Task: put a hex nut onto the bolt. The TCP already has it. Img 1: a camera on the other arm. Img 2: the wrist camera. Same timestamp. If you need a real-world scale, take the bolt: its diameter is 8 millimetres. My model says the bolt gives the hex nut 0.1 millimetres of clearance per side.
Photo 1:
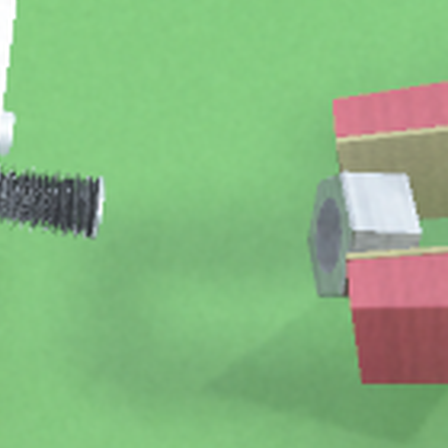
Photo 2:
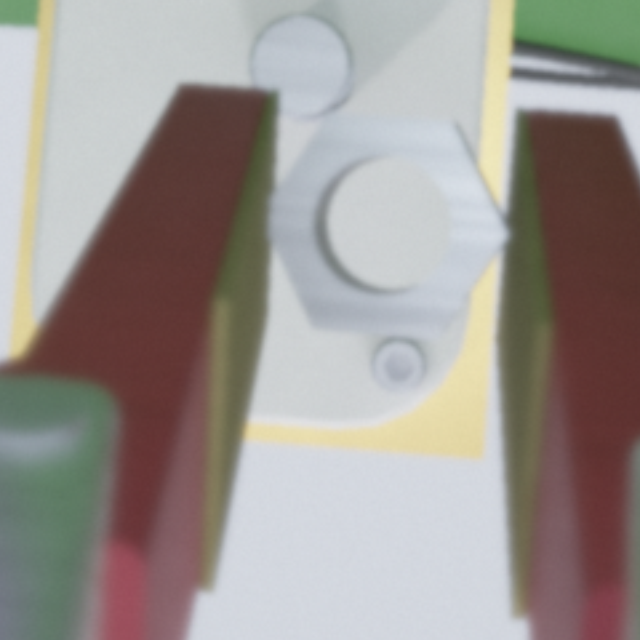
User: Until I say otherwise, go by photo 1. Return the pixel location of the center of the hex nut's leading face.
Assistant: (328, 235)
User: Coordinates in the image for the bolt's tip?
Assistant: (99, 208)
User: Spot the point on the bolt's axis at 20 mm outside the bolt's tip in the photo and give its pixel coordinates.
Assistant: (268, 231)
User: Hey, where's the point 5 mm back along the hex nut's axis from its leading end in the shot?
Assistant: (375, 238)
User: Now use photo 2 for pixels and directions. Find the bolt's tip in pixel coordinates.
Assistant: (300, 64)
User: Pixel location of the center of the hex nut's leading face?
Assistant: (393, 222)
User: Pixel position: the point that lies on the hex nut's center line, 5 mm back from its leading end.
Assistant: (385, 224)
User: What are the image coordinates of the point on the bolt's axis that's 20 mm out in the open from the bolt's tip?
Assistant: (286, 43)
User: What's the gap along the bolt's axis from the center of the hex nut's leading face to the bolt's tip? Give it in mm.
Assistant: 23.1 mm
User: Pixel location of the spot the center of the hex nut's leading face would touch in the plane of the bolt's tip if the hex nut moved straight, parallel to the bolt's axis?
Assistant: (392, 219)
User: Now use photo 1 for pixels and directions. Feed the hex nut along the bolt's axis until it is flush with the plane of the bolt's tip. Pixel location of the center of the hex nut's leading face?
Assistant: (111, 207)
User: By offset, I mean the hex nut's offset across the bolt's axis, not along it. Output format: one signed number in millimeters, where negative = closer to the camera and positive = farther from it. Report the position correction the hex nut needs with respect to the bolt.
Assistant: 13.4
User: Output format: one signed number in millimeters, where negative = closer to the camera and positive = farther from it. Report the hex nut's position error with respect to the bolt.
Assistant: -13.4
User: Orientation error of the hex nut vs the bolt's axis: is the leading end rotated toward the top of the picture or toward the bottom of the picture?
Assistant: down
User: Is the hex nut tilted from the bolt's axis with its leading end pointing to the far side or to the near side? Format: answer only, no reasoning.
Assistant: near side
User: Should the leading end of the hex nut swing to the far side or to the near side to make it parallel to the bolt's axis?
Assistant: far side
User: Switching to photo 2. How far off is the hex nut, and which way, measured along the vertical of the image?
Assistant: 11.5 mm toward the bottom
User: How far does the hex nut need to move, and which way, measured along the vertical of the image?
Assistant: 11.5 mm toward the top
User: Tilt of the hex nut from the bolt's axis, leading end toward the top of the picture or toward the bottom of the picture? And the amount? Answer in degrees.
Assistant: 0°
